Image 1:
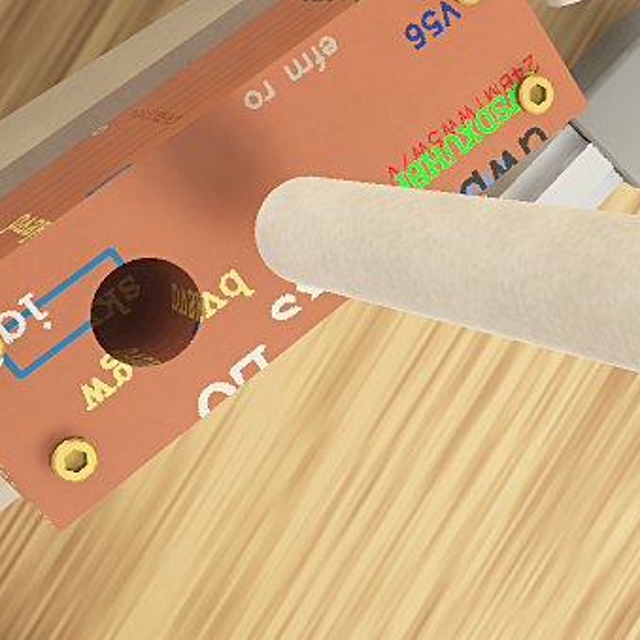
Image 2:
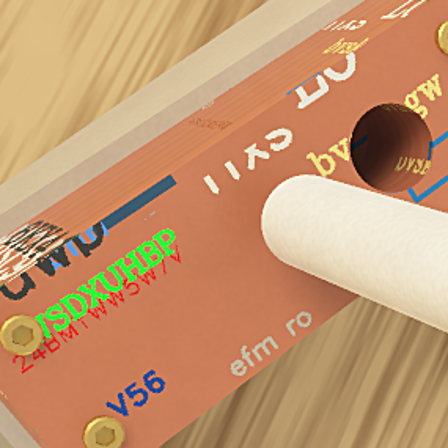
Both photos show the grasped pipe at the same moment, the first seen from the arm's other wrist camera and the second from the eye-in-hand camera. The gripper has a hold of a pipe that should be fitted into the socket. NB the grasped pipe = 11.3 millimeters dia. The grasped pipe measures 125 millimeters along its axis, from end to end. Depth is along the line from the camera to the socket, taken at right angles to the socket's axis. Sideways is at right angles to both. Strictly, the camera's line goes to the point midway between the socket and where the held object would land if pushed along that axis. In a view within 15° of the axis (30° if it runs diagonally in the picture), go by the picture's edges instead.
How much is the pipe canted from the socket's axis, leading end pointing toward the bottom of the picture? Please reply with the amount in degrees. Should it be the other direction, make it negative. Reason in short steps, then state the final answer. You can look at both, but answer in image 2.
Leading end at [307, 221]
30 mm back along its center line: [416, 260]
If it were straight, that would be at [412, 247]
The difference has a component of 12.0 px toward the bottom of the picture
At about 9.56 px/mm, that's 12.0 / 9.56 = 1.3 mm
Its back end leans asin(1.3 / 30) = 2° that way, so its leading end points toward the top of the picture
Answer: -2
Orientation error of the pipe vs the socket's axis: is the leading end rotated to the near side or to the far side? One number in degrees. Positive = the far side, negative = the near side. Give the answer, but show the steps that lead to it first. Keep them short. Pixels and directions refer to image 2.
If it were straight, the pipe would be seen about 21° from end-on
It's seen about 23° from end-on
Its back end leans 23 - 21 = 2° to the far side, so its leading end points to the near side
Answer: -2
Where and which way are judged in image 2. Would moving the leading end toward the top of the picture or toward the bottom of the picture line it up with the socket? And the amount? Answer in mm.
10.9 mm up
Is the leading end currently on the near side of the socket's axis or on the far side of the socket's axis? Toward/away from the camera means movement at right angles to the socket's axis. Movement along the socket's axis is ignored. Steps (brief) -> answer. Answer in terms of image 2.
Image 2: leading end at [307, 221], socket at [392, 148]
Image 1: leading end at [308, 230], socket at [147, 312]
Let g be the gap along the axis, d the offset away from image 2's camera, and s the offset downward in image 2
s ≈ 10.9 mm
In image 2 it looks -9.0 mm out along the axis: 0.4 g + 0.91 d - 0.06 s = -9.0
In image 1 it looks 10.1 mm out along the axis: 0.33 g - 0.88 d - 0.35 s = 10.1
Solving: g = 8.2 mm, d = -12.8 mm
Answer: near side
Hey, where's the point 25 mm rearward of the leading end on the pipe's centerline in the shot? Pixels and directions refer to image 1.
[406, 248]
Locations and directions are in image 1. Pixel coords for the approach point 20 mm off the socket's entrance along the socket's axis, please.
[211, 343]
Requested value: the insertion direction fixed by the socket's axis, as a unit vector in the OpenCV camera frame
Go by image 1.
[-0.57, -0.12, 0.81]
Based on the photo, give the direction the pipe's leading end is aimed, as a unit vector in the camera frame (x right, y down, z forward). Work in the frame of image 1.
[-0.56, -0.07, 0.82]
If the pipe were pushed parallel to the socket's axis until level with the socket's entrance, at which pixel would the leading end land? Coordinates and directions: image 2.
[283, 215]
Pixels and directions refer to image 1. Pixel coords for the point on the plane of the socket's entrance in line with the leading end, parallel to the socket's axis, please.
[279, 221]
